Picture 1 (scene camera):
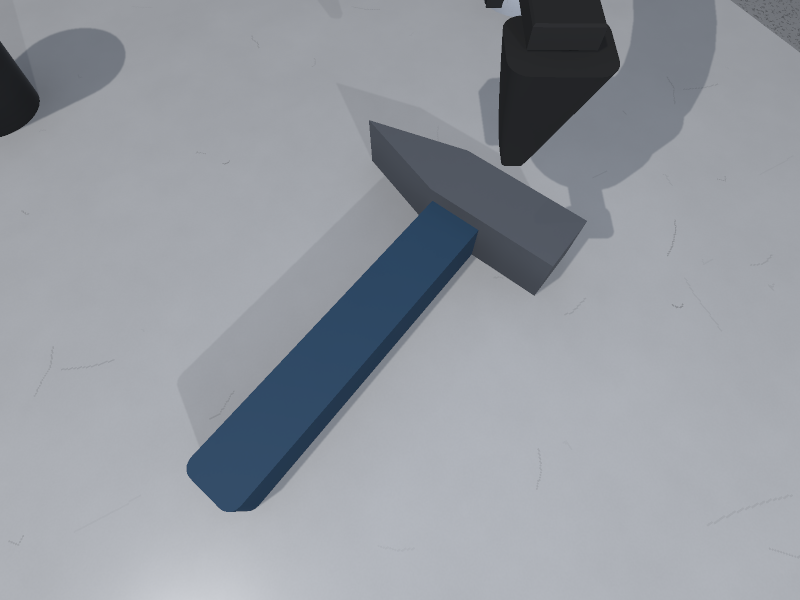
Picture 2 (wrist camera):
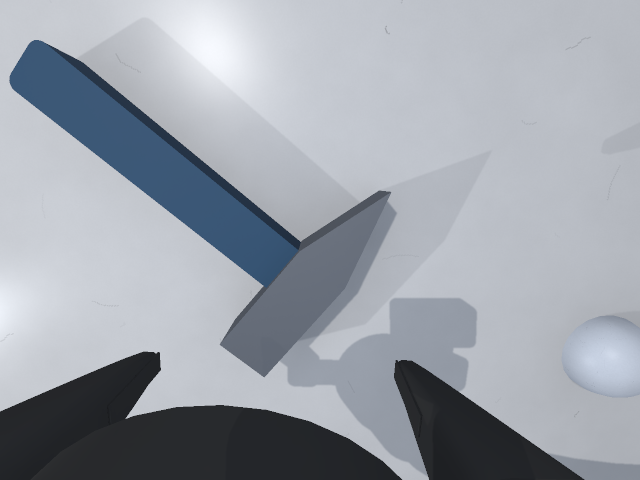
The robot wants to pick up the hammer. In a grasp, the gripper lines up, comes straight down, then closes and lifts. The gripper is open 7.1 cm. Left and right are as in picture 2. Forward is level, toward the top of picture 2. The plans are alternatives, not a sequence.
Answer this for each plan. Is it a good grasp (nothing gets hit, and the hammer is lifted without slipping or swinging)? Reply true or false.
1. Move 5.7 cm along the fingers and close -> false
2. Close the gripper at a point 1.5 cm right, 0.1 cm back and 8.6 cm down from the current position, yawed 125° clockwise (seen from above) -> false
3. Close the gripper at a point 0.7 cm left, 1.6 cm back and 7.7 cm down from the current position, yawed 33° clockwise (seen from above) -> true
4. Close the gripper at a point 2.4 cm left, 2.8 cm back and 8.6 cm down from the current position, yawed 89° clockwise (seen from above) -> false
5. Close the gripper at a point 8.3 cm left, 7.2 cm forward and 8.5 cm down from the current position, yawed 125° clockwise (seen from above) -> false
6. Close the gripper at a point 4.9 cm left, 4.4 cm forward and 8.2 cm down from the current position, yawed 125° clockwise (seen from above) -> false
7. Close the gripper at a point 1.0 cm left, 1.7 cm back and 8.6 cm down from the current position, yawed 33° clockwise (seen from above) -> true
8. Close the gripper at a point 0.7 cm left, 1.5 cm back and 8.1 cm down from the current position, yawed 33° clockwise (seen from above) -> true
